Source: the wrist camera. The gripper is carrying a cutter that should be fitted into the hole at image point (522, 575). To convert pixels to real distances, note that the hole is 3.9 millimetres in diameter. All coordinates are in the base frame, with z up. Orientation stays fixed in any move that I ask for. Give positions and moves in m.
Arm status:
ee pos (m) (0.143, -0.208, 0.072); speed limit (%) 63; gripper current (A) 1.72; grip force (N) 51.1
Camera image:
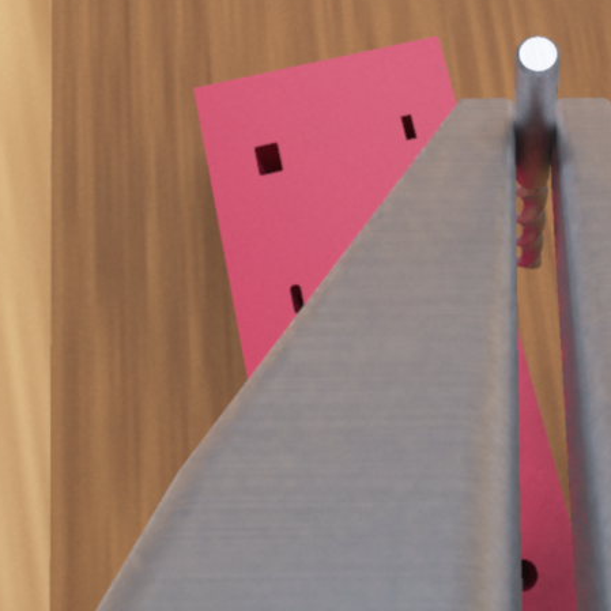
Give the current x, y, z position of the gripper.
(0.143, -0.208, 0.072)
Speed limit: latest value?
63%
